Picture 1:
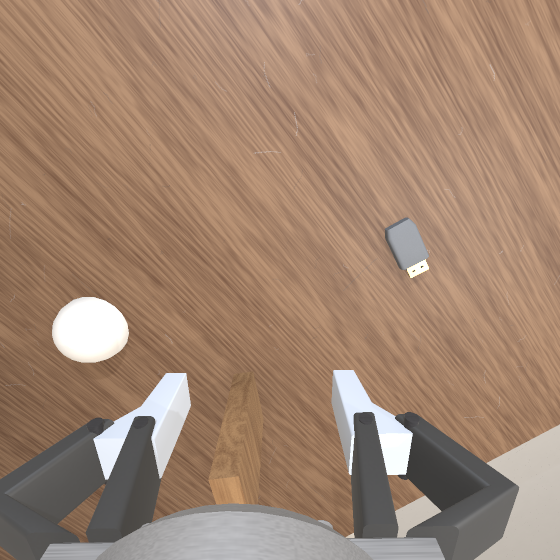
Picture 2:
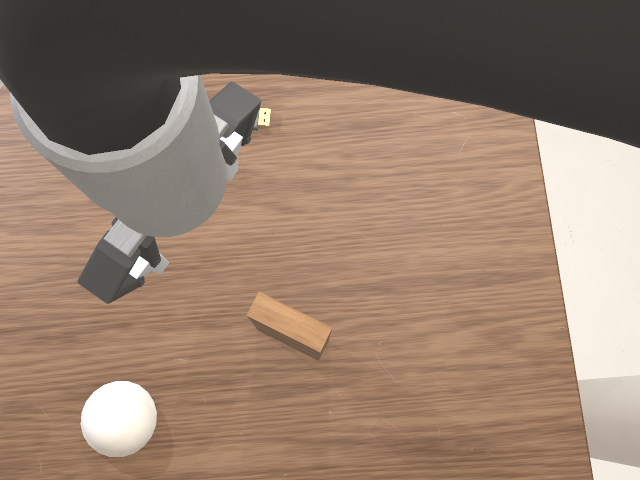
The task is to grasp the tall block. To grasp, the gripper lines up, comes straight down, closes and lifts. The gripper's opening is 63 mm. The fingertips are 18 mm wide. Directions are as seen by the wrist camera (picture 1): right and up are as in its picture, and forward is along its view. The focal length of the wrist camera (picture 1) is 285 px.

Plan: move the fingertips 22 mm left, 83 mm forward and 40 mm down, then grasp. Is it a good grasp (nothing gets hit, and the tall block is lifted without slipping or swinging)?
Yes.
